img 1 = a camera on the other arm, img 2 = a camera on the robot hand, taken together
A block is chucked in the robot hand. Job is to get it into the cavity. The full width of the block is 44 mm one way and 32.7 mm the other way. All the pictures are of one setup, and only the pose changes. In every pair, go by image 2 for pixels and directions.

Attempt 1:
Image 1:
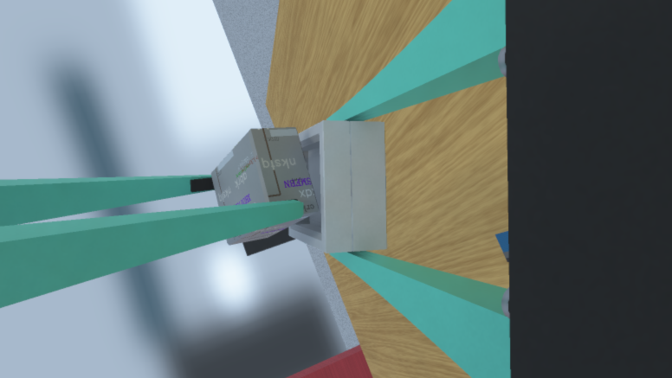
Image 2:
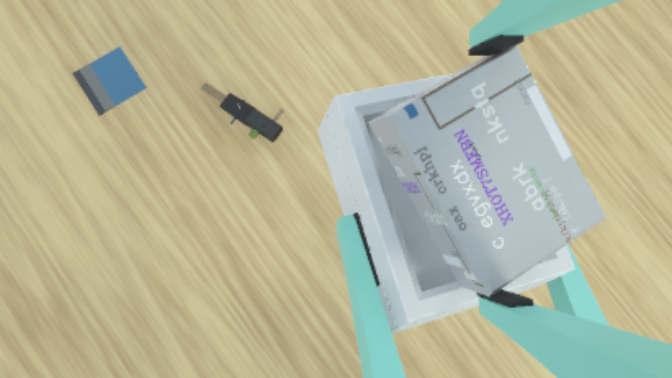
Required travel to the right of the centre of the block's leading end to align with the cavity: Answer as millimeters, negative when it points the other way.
0
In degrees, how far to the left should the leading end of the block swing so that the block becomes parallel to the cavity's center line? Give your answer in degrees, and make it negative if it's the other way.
-1
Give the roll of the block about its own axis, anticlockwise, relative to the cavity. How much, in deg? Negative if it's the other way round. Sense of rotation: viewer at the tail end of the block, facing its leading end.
17

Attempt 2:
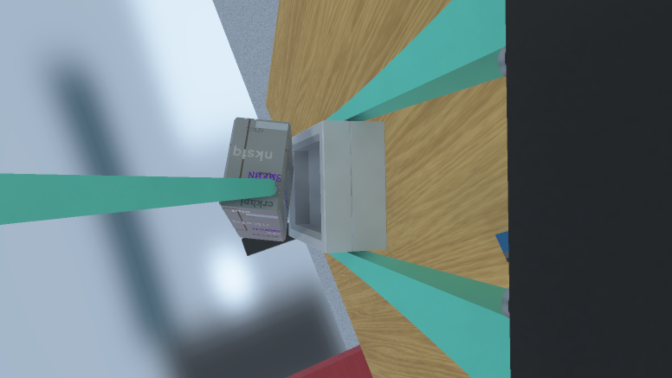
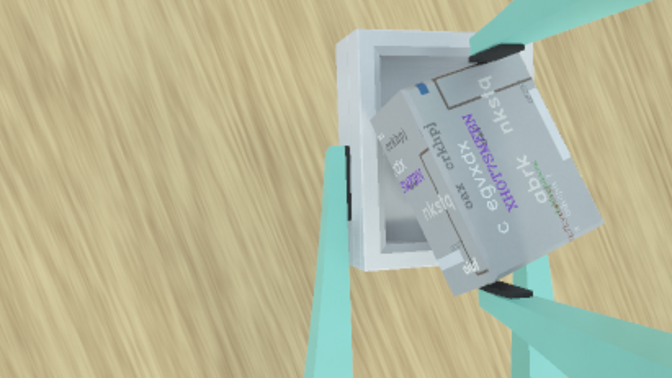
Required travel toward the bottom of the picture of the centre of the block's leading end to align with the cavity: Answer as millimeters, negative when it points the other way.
-9
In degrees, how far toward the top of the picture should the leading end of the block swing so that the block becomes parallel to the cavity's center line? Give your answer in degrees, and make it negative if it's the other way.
17
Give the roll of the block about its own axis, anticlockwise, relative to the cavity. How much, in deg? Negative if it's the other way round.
20

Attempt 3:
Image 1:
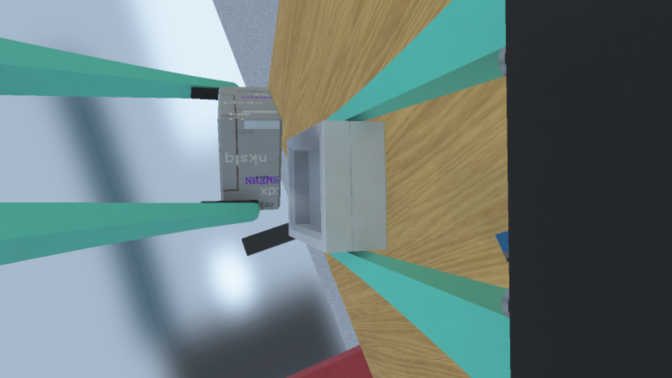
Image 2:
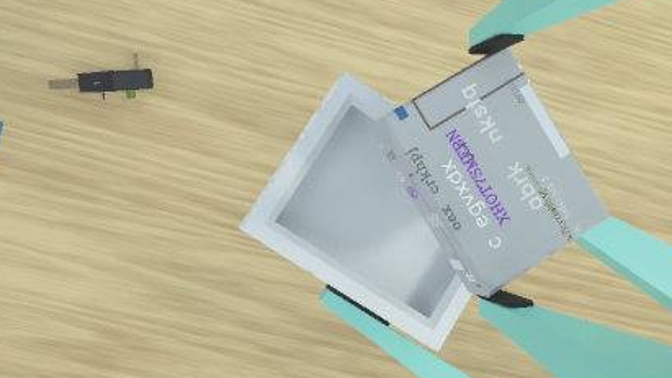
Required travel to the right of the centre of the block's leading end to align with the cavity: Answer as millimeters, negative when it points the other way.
-18
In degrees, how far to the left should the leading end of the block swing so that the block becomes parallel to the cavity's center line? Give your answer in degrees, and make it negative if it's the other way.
4
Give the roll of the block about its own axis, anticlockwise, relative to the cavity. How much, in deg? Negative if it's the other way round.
-26

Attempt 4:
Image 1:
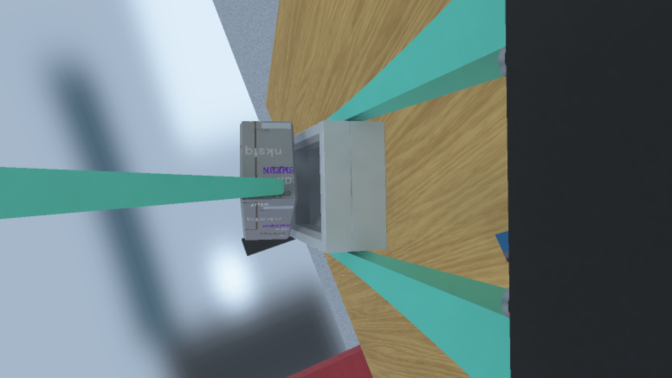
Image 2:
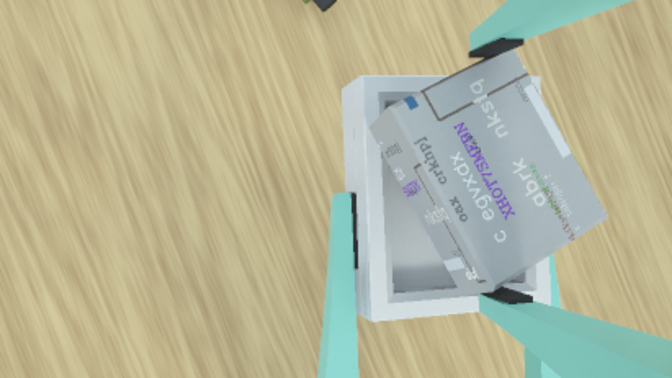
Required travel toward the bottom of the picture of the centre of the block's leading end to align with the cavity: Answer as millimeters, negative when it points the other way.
3
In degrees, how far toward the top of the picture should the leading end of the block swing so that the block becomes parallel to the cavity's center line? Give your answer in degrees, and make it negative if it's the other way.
8
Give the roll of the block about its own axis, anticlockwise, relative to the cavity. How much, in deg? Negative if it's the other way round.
26

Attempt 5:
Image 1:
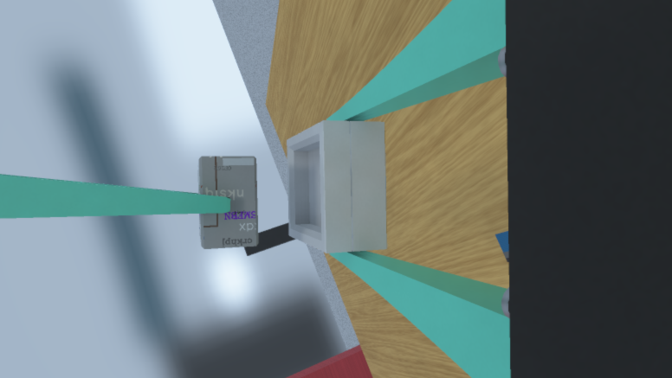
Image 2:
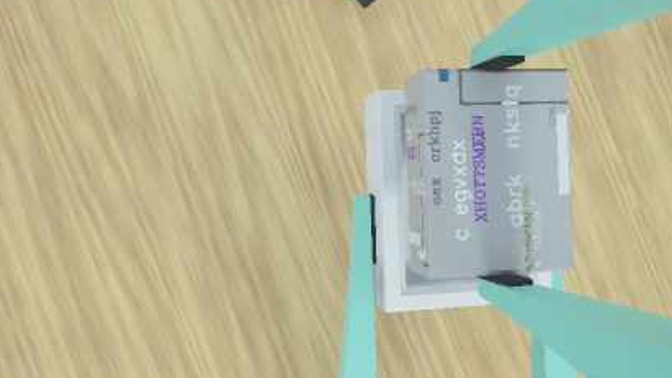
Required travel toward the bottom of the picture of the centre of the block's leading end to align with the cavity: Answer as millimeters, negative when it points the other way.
6
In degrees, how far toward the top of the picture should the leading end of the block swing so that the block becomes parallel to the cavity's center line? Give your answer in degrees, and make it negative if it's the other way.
0
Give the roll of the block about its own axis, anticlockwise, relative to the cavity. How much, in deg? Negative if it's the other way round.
0
